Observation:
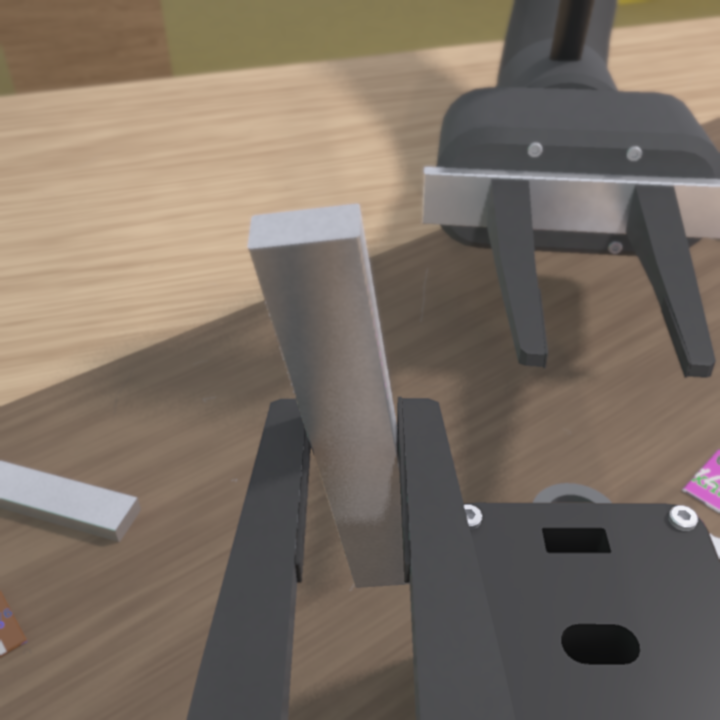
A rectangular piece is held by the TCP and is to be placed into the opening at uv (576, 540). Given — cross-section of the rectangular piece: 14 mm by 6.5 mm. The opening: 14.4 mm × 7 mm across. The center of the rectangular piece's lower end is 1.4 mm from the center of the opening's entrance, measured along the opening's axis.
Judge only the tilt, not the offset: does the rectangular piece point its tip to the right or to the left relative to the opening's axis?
right
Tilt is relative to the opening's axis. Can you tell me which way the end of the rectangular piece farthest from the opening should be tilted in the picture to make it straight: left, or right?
Right
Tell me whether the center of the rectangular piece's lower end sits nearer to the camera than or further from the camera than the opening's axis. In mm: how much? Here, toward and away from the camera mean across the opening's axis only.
nearer, 19.1 mm
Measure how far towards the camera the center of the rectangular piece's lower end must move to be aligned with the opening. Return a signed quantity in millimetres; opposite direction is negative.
-19.1
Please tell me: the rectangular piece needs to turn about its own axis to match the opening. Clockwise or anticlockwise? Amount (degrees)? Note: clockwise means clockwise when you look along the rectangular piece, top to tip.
0°
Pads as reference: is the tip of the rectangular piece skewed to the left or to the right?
right
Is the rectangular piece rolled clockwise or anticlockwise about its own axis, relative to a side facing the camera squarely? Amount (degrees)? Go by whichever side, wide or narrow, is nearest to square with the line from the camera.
clockwise, 11°
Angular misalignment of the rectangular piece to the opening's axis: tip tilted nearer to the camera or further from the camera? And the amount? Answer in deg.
further, 9°
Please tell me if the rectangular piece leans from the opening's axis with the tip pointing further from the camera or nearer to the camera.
further
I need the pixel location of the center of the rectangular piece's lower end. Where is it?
(387, 571)
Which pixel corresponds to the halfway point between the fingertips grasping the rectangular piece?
(354, 406)
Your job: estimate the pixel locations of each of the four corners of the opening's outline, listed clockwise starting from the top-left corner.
(541, 527), (605, 527), (612, 553), (546, 553)
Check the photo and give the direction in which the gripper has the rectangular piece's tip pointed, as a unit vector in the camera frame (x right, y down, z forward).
[0.13, 0.65, 0.74]
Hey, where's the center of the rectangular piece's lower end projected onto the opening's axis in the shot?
(577, 536)
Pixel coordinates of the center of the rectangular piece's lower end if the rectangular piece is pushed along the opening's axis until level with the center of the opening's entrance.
(387, 575)
